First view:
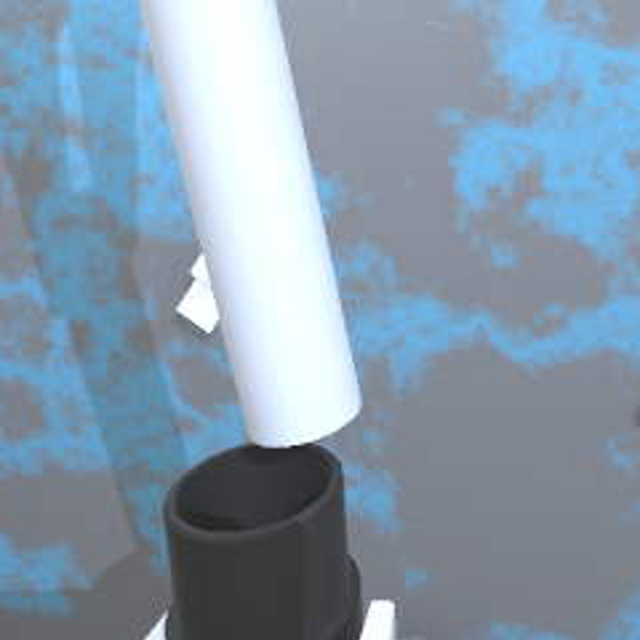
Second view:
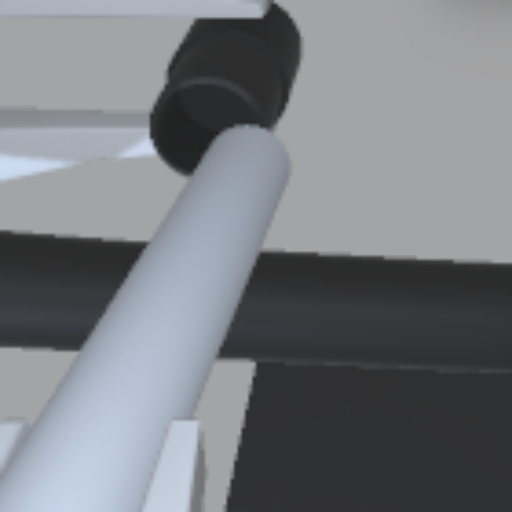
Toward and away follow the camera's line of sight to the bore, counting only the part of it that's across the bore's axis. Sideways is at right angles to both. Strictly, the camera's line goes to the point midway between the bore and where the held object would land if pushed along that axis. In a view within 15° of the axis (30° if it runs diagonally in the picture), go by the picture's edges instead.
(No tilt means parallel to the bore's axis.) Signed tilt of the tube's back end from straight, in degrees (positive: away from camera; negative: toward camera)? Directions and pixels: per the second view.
-7°
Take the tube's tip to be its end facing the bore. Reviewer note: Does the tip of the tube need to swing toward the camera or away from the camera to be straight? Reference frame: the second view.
The tip needs to swing 7° toward the camera.
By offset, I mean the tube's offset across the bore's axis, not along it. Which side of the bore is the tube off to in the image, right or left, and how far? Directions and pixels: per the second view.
Right, 9.3 mm
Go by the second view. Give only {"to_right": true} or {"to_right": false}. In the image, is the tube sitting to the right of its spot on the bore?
{"to_right": true}
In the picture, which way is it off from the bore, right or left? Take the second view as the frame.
right
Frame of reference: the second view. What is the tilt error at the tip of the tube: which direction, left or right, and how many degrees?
Right, 4°
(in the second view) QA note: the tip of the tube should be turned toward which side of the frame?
Left
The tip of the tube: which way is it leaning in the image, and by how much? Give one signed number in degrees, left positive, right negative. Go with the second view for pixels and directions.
-4°
